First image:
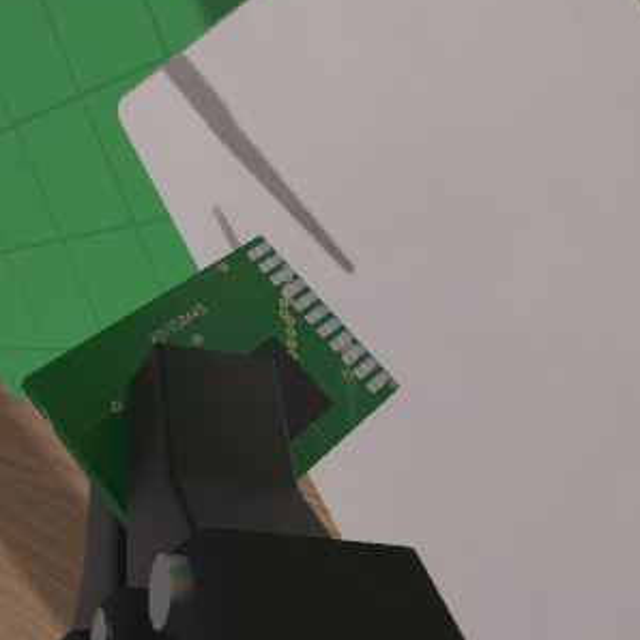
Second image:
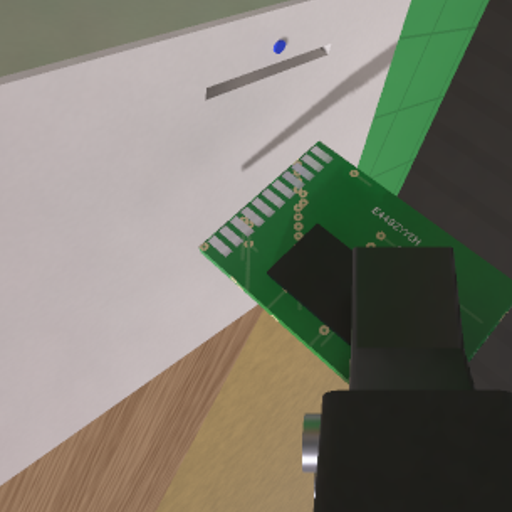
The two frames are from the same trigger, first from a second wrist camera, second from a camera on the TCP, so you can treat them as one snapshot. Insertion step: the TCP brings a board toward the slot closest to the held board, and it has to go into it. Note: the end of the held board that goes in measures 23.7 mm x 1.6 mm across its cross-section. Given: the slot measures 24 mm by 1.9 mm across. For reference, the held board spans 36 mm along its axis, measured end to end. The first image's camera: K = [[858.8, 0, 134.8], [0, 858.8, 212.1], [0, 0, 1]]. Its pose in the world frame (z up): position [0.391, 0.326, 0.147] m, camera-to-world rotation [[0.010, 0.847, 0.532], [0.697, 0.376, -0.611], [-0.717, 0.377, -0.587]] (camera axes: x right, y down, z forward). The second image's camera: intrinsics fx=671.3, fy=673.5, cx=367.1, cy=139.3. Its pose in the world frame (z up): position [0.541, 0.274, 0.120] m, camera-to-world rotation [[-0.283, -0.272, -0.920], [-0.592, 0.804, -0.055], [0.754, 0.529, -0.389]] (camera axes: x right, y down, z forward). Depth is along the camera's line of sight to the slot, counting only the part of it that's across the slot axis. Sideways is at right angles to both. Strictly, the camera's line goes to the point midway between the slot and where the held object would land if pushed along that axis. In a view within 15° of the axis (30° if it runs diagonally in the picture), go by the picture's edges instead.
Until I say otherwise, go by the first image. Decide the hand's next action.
Turn the board 22° clockwise, as seen from its back end. Shift the board 8 mm up in the image and 15 mm farther from the camera. Then push it straight in.
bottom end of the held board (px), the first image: [325, 310]
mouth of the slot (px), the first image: [255, 283]
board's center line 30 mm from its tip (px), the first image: [144, 445]
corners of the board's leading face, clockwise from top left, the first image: [261, 233], [401, 386], [394, 392], [256, 241]
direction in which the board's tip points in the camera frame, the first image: [0.72, -0.37, 0.59]
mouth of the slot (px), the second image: [273, 69]
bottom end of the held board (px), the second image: [262, 193]
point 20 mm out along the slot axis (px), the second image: [384, 147]
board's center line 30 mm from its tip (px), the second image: [428, 326]
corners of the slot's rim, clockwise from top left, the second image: [206, 87], [331, 43], [328, 54], [205, 100]
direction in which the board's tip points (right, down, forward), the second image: [-0.76, -0.53, 0.38]
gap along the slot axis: 6 mm
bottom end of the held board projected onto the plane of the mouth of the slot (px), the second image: [232, 169]
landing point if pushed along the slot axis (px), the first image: [355, 288]
